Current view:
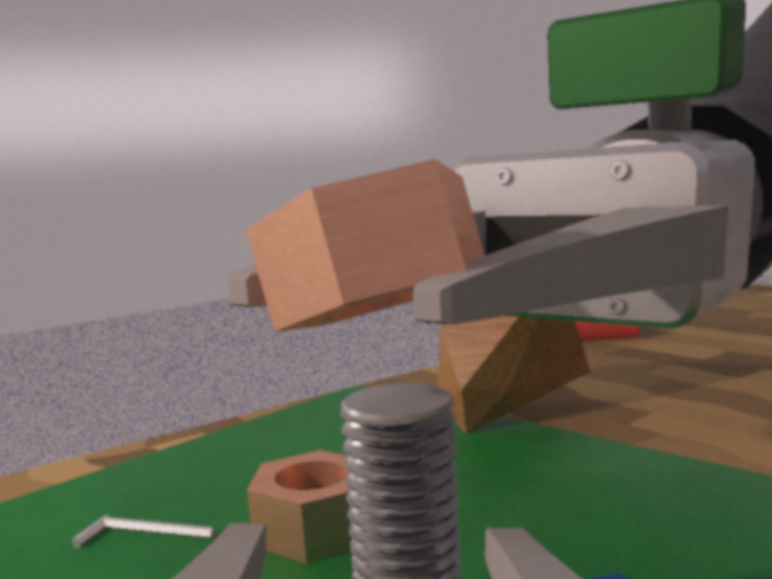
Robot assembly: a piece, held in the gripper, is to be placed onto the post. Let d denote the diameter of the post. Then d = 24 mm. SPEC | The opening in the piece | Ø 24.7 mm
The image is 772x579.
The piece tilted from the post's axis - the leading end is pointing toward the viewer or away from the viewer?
toward

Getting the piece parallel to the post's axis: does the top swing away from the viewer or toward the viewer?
toward

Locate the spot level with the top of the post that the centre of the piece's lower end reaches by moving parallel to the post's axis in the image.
[390, 401]

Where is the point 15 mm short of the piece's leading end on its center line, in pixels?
[364, 228]

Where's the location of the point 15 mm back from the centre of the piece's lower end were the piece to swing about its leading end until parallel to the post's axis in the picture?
[380, 225]

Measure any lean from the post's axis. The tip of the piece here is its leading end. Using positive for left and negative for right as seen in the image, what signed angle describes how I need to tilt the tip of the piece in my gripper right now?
12°

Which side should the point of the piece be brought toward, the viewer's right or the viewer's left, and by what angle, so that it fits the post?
The viewer's left, 12°

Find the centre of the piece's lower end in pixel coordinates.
[384, 303]

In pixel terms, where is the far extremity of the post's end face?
[396, 383]

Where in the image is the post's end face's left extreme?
[344, 401]

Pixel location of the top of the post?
[397, 398]
